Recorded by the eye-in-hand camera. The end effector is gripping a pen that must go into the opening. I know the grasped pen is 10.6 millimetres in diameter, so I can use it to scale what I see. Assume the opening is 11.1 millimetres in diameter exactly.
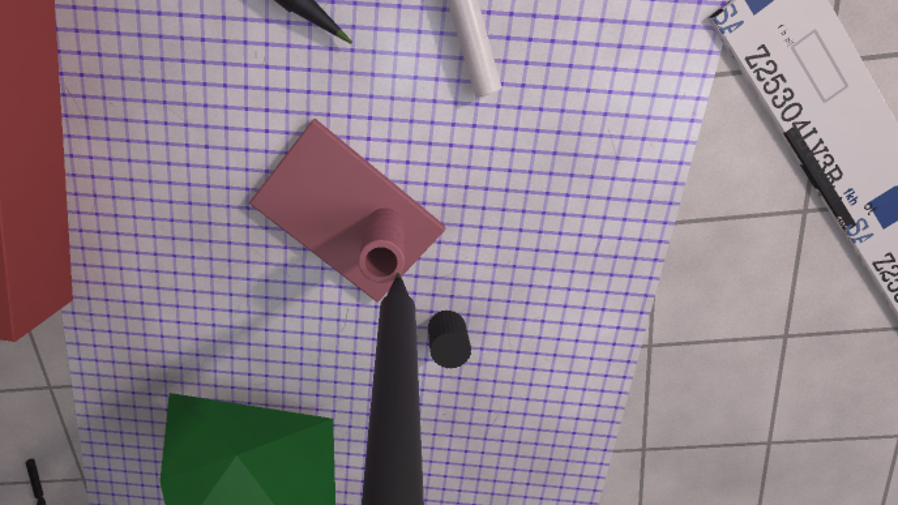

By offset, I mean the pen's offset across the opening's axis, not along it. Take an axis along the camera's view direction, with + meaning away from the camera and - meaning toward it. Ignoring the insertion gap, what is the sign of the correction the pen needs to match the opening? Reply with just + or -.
-
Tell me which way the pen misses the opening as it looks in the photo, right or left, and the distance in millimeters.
Right, 6.2 millimeters
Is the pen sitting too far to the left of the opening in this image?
No
